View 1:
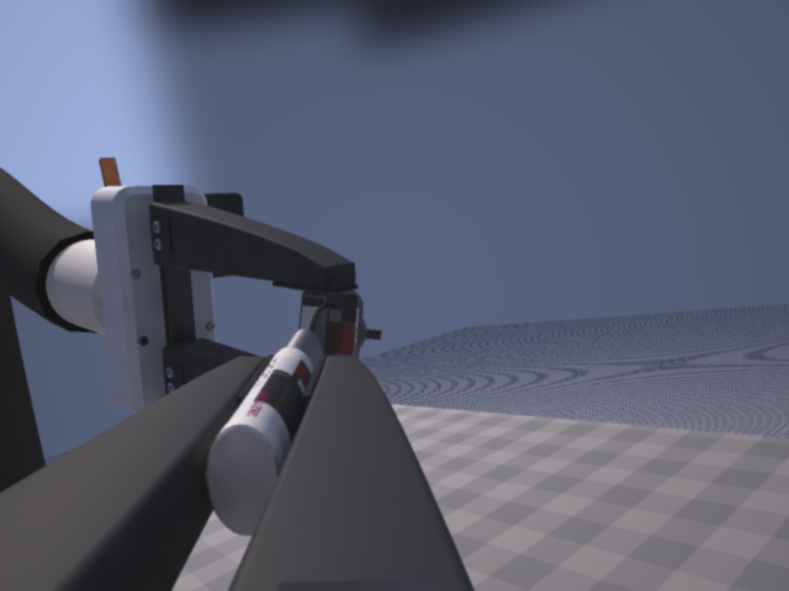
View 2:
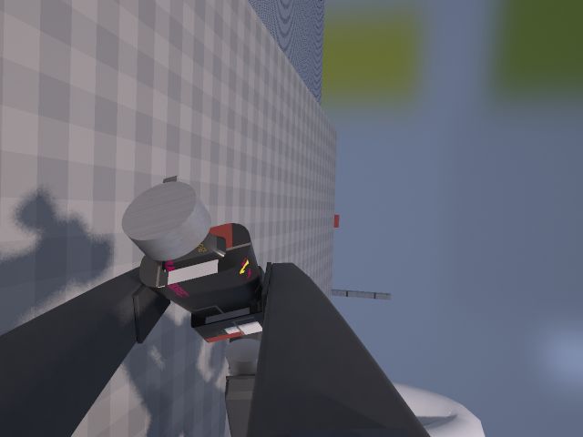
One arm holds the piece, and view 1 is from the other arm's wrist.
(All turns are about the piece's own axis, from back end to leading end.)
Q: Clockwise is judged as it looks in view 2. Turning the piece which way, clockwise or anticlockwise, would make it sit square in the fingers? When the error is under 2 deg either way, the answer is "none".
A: Clockwise
